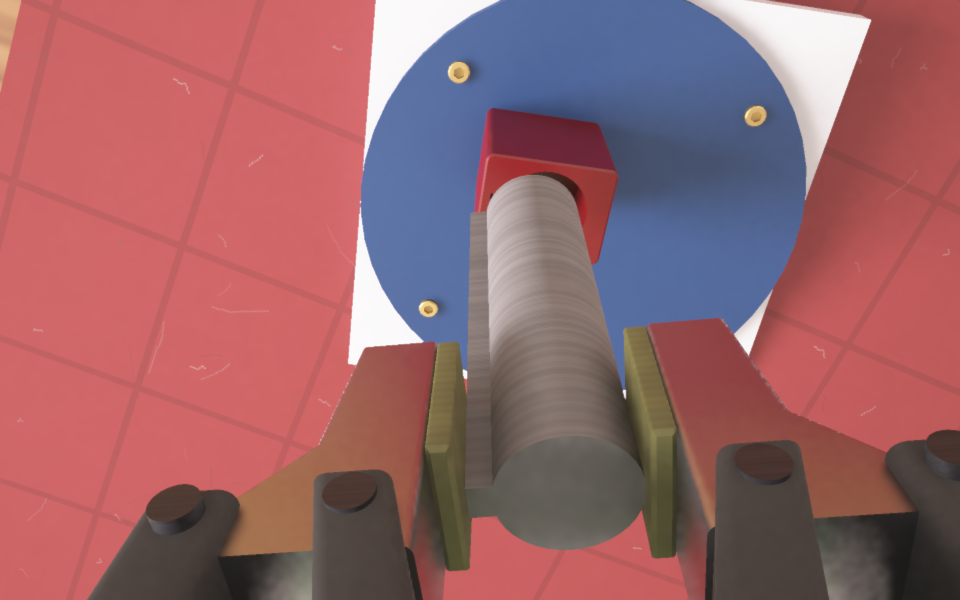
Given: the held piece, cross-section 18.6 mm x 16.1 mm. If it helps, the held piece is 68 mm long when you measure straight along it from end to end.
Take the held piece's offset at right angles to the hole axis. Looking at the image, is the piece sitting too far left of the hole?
Yes
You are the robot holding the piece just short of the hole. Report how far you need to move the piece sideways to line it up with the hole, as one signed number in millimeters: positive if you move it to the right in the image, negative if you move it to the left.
+2.4 mm
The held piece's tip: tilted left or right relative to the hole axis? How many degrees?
0.6 degrees left
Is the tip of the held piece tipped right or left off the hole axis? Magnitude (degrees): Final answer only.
0.6 degrees left
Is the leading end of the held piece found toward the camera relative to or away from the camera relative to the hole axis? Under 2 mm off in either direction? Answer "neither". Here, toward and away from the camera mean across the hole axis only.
toward
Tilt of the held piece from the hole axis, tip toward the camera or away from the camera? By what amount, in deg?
1.3 degrees toward
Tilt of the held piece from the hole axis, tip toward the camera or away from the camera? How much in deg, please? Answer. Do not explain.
1.3 degrees toward
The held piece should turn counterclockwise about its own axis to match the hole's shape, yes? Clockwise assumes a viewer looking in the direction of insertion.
no
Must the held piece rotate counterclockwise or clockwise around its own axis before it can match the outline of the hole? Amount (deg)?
14.4 degrees clockwise
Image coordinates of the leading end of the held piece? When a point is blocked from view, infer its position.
(531, 217)
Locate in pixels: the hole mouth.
(544, 212)
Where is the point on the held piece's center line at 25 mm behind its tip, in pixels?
(541, 288)
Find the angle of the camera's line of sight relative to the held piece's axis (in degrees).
25.1
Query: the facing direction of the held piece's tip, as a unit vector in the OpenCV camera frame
[0.00, -0.51, 0.86]
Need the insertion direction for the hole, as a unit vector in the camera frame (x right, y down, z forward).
[0.01, -0.49, 0.87]
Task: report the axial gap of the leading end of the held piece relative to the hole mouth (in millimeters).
14.2
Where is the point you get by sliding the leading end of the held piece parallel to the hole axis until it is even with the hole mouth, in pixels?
(528, 187)
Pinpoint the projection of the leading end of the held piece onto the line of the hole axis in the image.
(548, 243)
